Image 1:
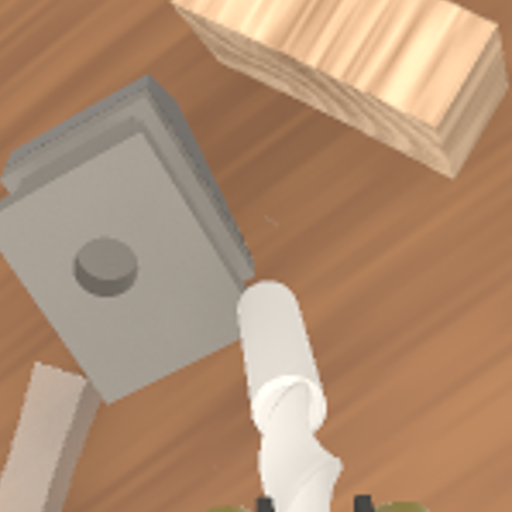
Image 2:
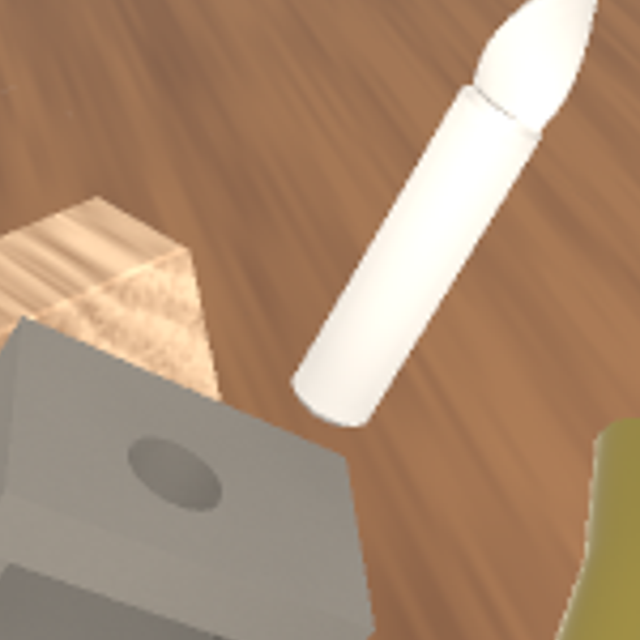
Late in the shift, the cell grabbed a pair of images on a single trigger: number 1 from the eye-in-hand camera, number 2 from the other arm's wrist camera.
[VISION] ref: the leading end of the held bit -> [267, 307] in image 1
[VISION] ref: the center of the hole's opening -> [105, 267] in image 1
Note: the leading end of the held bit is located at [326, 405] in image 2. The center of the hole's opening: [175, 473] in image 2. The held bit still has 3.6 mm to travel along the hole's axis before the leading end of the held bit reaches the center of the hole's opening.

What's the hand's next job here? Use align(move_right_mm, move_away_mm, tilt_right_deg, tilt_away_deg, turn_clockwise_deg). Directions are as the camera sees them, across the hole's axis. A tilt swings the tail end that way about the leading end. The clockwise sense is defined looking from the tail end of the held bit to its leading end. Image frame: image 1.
align(-27.0, -5.7, -1, 5, 0)
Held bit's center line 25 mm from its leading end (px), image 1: [279, 363]
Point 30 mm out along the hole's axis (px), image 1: [93, 345]
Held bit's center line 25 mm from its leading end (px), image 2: [428, 236]
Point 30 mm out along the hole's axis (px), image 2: [326, 258]
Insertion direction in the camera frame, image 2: [-0.60, 0.70, 0.39]
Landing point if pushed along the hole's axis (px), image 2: [311, 427]
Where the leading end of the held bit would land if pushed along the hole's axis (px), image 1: [266, 299]
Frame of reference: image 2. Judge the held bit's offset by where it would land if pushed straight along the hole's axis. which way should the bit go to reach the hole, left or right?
left
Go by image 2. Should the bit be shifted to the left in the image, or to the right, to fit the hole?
It should be shifted to the left.
